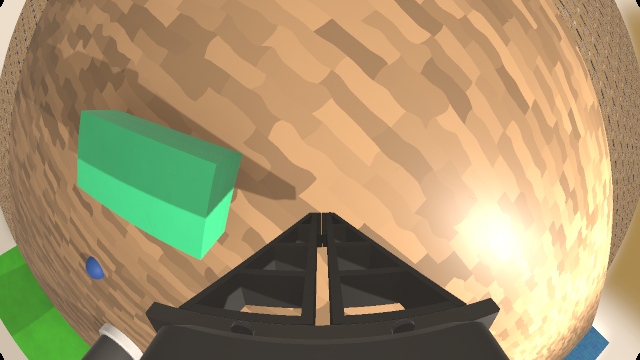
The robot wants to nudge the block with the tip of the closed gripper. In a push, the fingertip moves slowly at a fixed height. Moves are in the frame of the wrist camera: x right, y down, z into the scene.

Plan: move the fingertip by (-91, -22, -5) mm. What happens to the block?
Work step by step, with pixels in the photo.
The push goes from (321, 218) to (176, 179).
In the photo, it goes mostly left.
The center of mass is at (143, 171). Projected to the push's height, it's at (147, 169).
The push's line passes through the center of mass.
Pushing left, through the center of mass, slides it with almost no turn.
Answer: It slides along with almost no turn.
